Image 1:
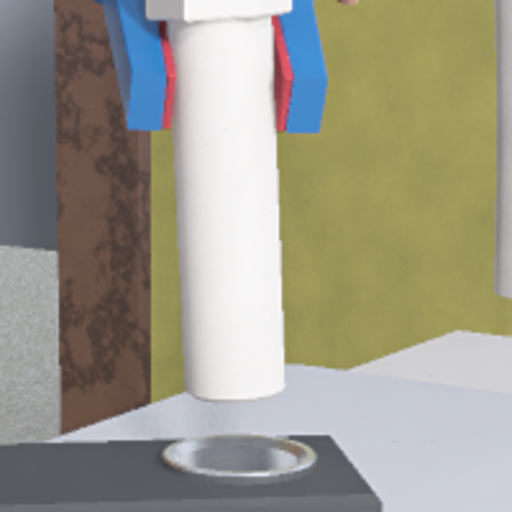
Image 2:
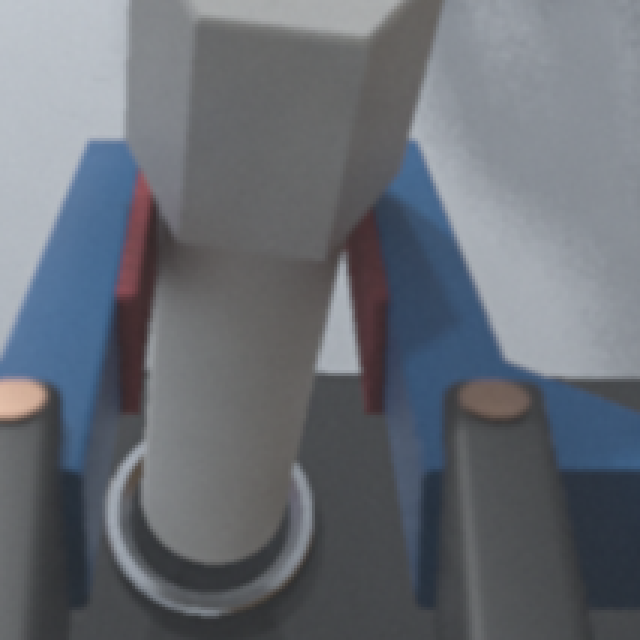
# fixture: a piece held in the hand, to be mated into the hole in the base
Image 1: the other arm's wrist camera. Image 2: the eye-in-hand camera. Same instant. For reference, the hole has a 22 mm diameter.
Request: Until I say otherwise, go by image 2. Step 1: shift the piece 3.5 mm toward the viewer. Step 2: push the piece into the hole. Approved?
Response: No. That move goes the wrong way. Tilt the piece's top 3 degrees to the left, pivoting on its tip. Shift the piece 3.5 mm away from the viewer. Then slide it straight in.
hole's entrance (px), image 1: (239, 453)
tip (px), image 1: (235, 392)
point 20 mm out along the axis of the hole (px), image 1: (240, 346)
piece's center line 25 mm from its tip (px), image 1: (229, 258)
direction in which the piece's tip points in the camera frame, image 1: [0.06, 0.97, 0.23]
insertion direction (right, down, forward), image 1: [0.01, 0.98, 0.22]
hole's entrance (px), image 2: (210, 509)
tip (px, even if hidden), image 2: (213, 497)
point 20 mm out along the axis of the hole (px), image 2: (213, 436)
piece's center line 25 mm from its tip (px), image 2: (228, 397)
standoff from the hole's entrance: 10.7 mm
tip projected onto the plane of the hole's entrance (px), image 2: (212, 534)
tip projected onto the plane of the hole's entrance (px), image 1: (234, 448)

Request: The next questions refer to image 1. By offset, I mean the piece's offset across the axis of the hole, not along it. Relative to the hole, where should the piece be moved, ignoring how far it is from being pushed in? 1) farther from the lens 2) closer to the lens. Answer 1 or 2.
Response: 2

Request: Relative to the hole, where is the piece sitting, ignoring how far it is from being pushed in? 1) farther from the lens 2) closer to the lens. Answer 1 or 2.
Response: 1
